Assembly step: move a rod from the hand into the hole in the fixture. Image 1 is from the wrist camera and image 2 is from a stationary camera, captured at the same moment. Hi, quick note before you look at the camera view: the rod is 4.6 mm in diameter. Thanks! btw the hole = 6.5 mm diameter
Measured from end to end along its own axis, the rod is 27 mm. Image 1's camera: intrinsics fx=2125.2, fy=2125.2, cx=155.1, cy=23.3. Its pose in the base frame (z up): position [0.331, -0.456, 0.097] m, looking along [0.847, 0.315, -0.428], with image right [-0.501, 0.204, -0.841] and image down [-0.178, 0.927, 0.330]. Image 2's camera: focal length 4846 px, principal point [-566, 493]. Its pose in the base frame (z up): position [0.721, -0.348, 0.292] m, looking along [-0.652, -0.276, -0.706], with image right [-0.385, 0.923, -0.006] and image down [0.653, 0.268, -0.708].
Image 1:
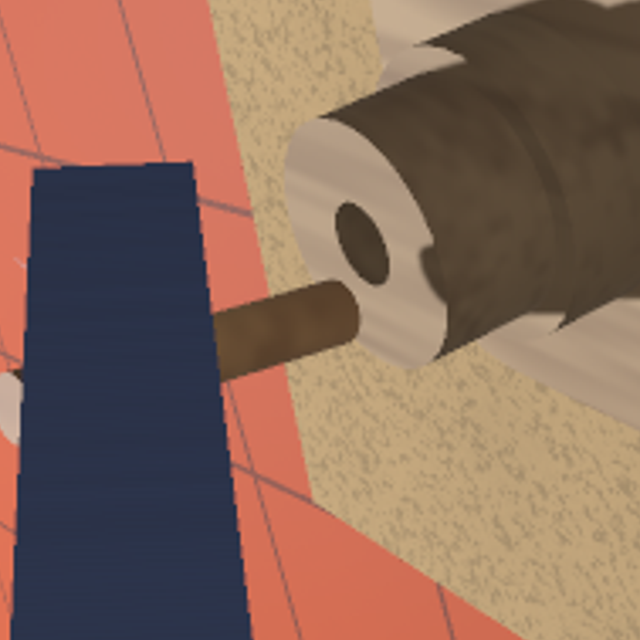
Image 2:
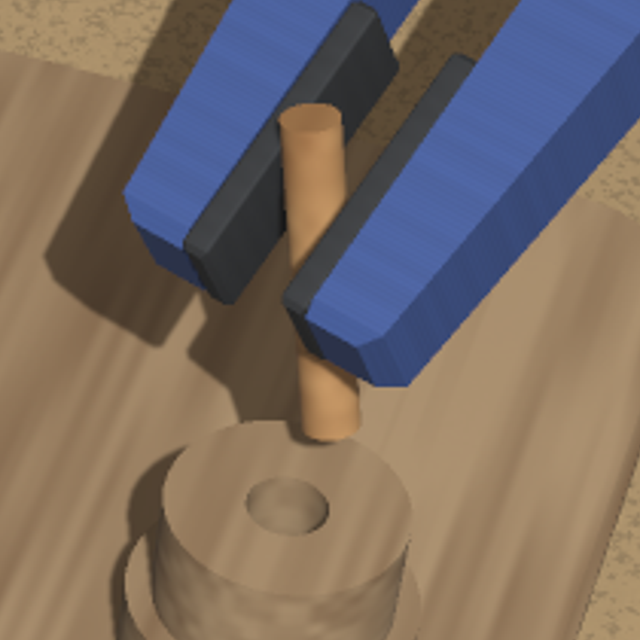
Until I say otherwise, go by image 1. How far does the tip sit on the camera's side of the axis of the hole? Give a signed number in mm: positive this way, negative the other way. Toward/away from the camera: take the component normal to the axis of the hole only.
3

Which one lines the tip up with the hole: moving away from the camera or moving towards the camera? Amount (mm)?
3 mm away

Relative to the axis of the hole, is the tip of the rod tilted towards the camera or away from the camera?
away

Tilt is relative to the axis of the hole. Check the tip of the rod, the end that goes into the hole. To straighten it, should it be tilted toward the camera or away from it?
Toward the camera

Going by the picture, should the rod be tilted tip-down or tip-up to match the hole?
tip-up

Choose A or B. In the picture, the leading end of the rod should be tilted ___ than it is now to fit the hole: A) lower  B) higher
B
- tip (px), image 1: [337, 311]
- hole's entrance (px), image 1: [362, 244]
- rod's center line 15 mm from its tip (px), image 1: [167, 362]
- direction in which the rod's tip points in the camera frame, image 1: [0.79, -0.14, 0.60]
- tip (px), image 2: [331, 424]
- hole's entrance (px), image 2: [287, 506]
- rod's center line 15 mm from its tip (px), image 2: [319, 258]
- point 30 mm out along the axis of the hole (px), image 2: [336, 217]
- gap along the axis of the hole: 6 mm
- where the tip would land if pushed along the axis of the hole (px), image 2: [322, 475]
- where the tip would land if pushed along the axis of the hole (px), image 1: [401, 280]
